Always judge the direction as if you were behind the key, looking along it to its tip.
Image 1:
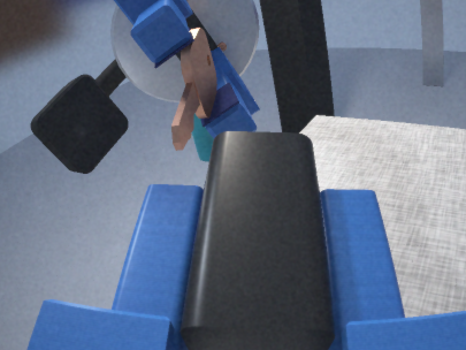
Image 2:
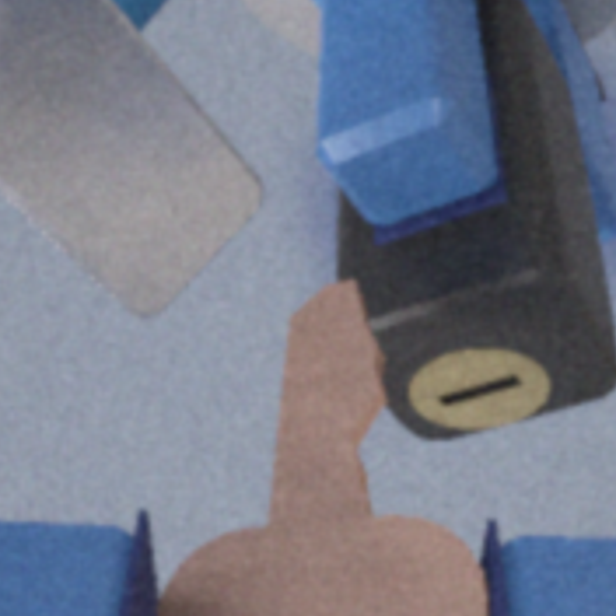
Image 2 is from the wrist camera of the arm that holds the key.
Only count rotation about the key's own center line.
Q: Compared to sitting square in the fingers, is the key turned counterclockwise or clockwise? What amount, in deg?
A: 21.1° counterclockwise
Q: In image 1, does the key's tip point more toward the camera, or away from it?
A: toward
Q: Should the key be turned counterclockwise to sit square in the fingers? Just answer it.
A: no
